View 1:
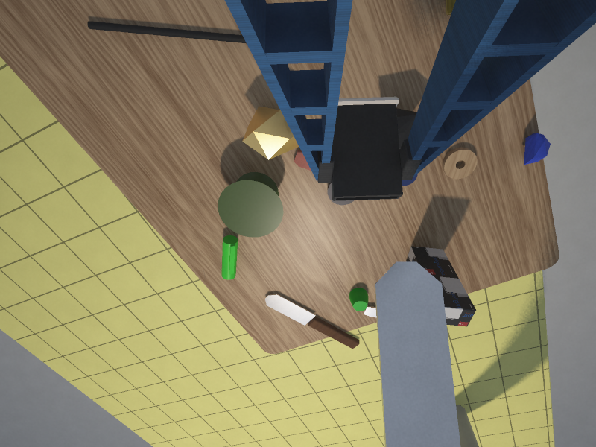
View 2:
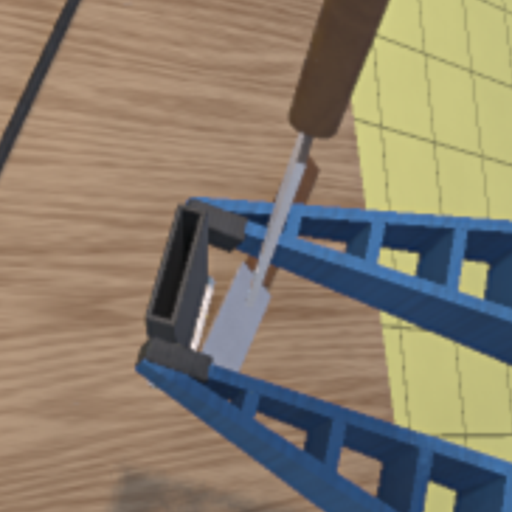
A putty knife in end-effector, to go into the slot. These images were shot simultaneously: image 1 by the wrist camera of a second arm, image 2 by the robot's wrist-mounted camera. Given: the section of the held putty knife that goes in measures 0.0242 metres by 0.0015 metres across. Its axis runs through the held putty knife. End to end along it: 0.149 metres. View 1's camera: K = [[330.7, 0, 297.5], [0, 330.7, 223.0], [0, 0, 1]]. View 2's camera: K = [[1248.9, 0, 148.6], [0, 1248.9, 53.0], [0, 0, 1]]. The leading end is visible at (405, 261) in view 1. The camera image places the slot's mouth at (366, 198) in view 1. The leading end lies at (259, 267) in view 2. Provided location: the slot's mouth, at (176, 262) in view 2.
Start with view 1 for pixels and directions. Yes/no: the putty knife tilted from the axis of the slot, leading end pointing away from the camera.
Yes
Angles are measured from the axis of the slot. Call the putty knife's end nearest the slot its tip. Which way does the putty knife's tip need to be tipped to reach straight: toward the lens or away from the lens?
Toward the lens, by 6°.
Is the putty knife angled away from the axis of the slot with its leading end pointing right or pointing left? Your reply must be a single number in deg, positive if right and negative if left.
0
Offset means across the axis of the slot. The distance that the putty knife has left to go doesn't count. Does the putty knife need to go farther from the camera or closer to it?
Farther from the camera, by 18.0 mm.
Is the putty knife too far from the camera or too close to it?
Too close to the camera, by 18.0 mm.
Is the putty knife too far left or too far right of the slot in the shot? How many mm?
Right, 13.5 mm
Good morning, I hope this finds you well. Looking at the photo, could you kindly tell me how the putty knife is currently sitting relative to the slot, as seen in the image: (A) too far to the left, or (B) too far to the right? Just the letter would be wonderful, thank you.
B
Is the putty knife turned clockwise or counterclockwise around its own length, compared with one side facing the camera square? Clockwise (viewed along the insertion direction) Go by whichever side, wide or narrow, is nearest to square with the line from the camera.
Clockwise
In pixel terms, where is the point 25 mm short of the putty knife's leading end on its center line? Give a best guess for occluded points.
(412, 333)
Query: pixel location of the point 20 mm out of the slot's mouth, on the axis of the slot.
(369, 243)
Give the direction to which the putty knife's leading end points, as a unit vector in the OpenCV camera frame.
[-0.01, -0.97, 0.25]
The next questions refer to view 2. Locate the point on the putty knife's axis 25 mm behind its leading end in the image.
(277, 216)
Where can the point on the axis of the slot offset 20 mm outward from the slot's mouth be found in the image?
(173, 226)
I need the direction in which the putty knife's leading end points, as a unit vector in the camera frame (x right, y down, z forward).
[-0.06, 0.53, 0.84]
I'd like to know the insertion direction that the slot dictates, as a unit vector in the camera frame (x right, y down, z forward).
[0.05, 0.54, 0.84]
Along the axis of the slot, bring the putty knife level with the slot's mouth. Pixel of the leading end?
(255, 318)
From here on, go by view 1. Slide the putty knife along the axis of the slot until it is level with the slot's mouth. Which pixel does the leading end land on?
(400, 185)
